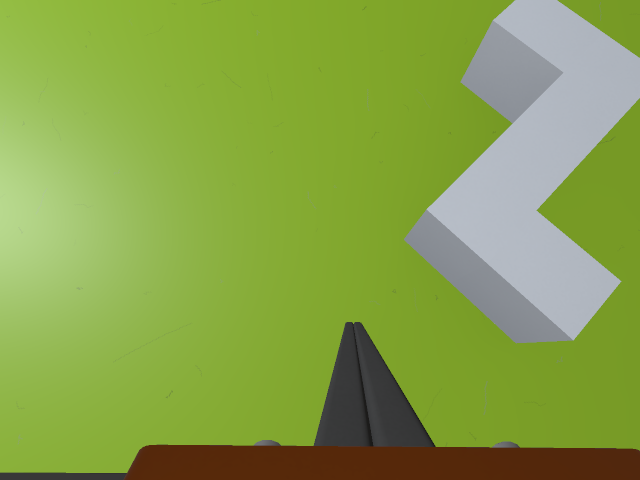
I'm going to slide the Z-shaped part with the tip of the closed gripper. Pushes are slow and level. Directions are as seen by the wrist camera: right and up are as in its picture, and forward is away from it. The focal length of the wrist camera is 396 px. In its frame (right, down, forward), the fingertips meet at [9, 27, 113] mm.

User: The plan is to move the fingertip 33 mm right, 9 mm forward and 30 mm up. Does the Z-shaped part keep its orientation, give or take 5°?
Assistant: Yes

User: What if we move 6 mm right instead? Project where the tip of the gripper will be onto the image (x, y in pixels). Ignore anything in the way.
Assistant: [375, 335]

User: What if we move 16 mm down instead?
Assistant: [352, 393]

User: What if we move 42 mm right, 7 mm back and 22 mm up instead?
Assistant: [513, 258]
